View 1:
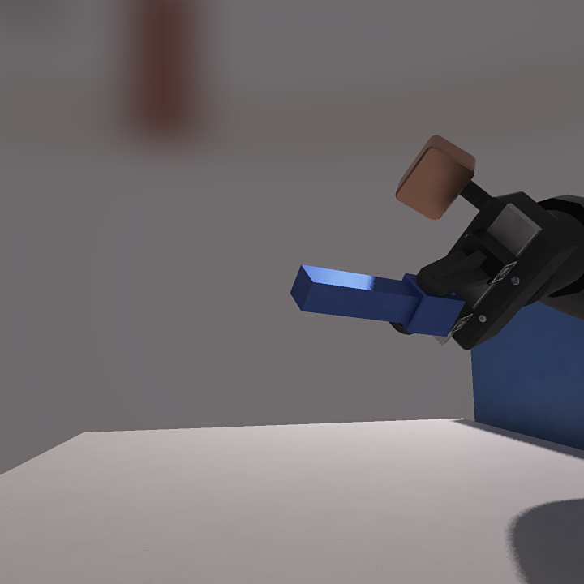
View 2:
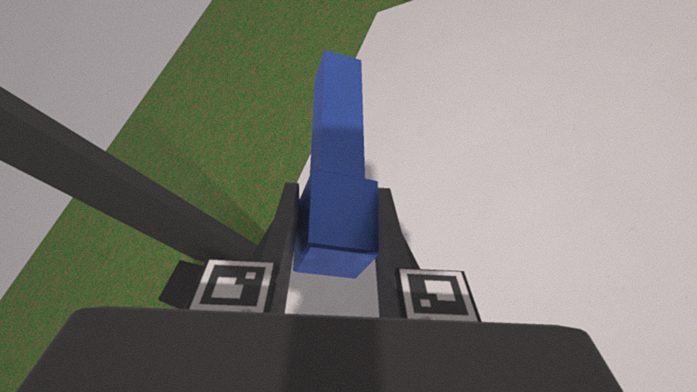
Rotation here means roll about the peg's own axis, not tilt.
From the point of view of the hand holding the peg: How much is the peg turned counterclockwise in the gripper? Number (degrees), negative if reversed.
-14
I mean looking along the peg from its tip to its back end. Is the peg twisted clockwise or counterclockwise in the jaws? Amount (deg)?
14° counterclockwise
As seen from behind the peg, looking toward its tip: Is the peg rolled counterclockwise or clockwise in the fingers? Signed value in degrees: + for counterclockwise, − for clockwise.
-14
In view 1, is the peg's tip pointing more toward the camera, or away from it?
toward
